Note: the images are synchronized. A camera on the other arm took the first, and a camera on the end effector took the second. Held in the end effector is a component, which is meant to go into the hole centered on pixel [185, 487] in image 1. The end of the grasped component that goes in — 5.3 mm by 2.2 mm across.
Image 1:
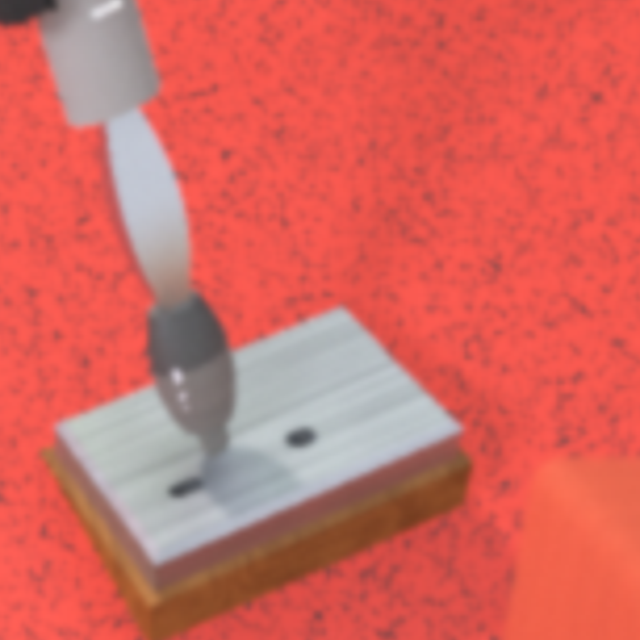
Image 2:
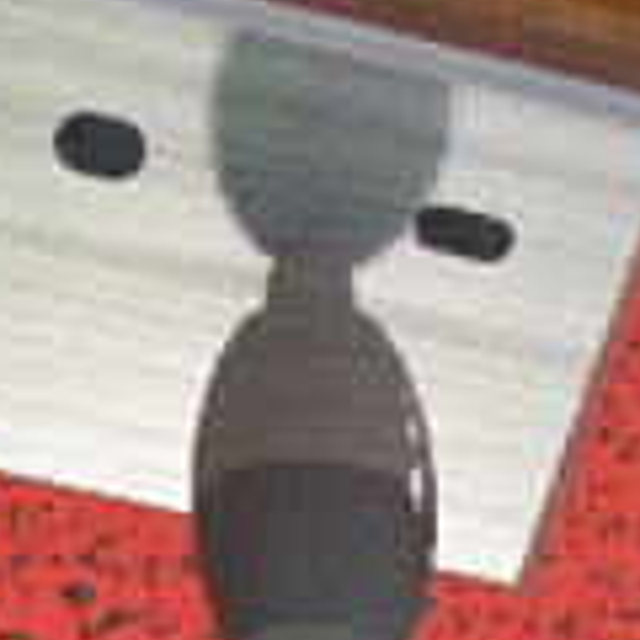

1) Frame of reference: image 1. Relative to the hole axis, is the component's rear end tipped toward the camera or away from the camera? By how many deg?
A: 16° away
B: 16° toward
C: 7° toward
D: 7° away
A
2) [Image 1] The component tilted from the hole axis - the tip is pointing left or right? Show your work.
Tip at (218, 452)
50 mm back along its center line: (135, 174)
If it were straight, that would be at (237, 214)
The difference has a component of 105.9 px left
At about 7.09 px/mm, that's 105.9 / 7.09 = 14.9 mm
Its rear end leans asin(14.9 / 50) = 17° that way, so its tip points right
=> Right
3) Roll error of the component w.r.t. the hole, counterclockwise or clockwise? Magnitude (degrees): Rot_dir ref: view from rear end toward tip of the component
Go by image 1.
Counterclockwise, 6°
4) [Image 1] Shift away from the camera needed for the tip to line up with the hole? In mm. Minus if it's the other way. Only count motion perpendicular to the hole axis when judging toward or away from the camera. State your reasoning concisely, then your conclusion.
Image 1: tip at (218, 452), hole at (185, 487)
Image 2: tip at (309, 260), hole at (463, 233)
Let g be the gap along the axis, d the offset away from image 1's camera, and s the offset to the right in image 1
s ≈ 4.8 mm
In image 1 it looks 6.1 mm out along the axis: 0.64 g + 0.77 d - 0.01 s = 6.1
In image 2 it looks -9.0 mm across the axis (right is positive): -0.86 d - 0.51 s = -9.0
Solving: g = 0.4 mm, d = 7.6 mm
=> -7.6
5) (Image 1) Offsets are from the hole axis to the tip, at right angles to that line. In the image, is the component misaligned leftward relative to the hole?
No
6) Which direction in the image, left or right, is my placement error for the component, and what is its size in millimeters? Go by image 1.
Right, 4.8 mm
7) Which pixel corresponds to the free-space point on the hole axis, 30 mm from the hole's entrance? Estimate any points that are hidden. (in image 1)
(193, 356)
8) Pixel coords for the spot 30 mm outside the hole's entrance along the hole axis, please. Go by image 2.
(502, 488)
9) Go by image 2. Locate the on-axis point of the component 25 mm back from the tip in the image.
(315, 613)
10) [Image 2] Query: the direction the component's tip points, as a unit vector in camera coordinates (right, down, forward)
[0.00, -0.83, 0.56]
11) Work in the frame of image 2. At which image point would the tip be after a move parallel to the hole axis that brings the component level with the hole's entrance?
(309, 256)
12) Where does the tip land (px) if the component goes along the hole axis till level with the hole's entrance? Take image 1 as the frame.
(218, 453)
